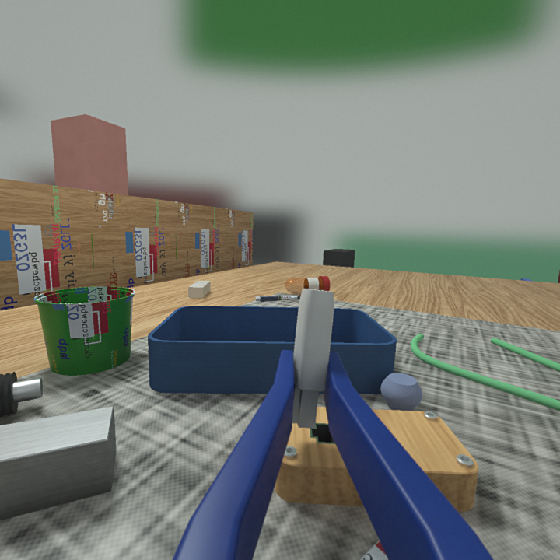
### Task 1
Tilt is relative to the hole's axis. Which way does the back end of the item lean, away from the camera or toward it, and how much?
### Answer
Away from the camera, 10 degrees.

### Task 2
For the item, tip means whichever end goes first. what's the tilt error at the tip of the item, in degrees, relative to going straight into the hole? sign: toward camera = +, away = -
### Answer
+10°

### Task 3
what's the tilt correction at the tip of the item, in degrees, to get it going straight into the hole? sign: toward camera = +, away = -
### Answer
-10°

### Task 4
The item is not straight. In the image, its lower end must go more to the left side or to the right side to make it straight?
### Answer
right

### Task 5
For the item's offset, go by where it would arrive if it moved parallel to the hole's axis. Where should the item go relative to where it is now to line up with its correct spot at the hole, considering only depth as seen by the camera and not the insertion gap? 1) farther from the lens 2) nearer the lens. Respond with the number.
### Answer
1

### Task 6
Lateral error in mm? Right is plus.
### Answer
-9.3 mm

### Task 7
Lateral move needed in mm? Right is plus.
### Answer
9.3 mm

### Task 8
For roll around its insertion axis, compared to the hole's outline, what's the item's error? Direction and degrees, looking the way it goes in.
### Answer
Counterclockwise 8°
